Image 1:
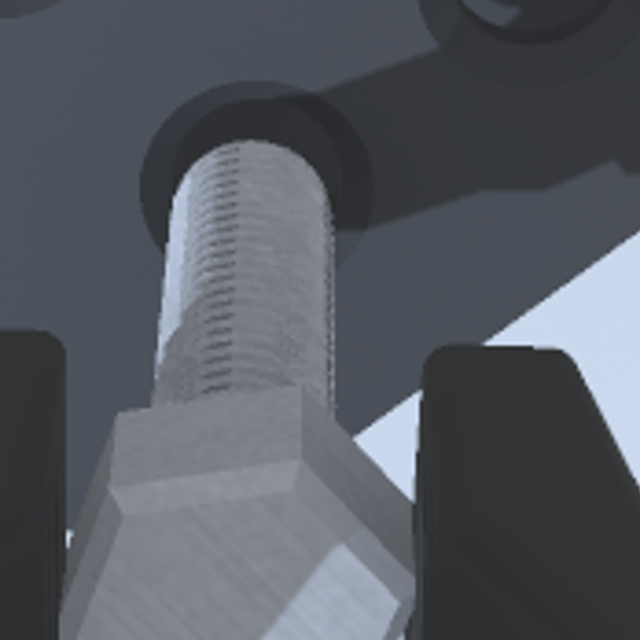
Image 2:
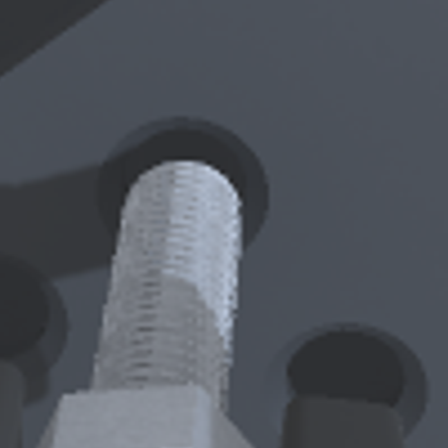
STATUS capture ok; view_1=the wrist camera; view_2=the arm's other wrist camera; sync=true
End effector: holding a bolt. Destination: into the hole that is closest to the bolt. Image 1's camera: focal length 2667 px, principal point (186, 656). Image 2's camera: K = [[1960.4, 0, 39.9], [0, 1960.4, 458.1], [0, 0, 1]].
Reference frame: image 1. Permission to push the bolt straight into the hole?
Yes. It's lined up and straight, so slide it straight in.
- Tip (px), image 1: (251, 211)
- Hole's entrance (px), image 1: (256, 191)
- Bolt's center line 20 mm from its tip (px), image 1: (245, 361)
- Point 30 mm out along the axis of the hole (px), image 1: (249, 422)
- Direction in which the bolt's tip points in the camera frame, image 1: [0.04, -0.55, 0.83]
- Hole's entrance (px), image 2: (182, 196)
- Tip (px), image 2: (183, 211)
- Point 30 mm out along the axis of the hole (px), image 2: (153, 392)
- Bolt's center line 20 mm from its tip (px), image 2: (165, 338)
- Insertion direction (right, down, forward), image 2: [0.13, -0.58, 0.80]
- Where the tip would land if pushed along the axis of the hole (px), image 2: (185, 195)
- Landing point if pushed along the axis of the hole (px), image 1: (252, 193)
